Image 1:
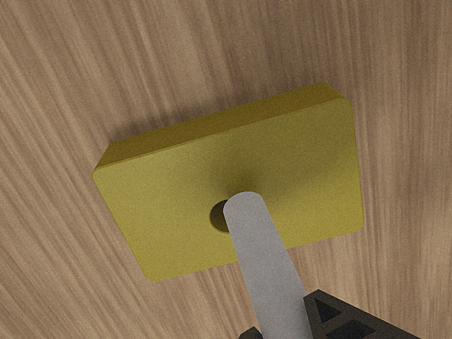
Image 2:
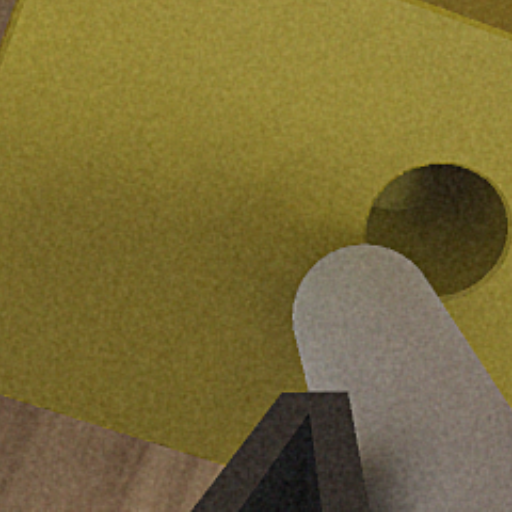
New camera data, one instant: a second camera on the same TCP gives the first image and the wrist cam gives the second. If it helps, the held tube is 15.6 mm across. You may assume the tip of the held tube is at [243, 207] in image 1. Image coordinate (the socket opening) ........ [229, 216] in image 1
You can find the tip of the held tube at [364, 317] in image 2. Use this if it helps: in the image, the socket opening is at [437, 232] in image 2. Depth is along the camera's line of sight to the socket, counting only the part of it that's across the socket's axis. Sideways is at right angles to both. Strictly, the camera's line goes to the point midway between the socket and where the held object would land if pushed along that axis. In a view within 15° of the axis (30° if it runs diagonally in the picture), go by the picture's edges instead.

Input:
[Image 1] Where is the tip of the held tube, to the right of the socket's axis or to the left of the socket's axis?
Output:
right

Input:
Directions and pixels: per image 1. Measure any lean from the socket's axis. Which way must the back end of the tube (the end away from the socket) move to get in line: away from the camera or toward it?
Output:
Toward it

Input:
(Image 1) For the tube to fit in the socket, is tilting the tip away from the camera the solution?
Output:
Yes

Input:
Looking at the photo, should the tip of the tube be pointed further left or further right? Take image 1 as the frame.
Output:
It should be pointed further right.

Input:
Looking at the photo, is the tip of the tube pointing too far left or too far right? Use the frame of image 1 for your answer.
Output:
It's pointing too far left.

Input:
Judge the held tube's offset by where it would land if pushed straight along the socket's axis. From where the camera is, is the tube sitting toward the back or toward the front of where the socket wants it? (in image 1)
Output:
front

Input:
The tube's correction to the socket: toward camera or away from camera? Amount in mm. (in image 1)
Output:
Away from camera, 9.4 mm.
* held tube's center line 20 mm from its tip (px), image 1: [259, 249]
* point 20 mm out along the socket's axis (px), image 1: [233, 250]
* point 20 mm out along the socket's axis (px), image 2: [483, 328]
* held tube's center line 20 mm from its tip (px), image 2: [393, 383]
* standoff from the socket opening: 8.4 mm
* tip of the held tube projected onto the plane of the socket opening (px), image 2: [352, 278]
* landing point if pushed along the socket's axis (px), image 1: [241, 195]
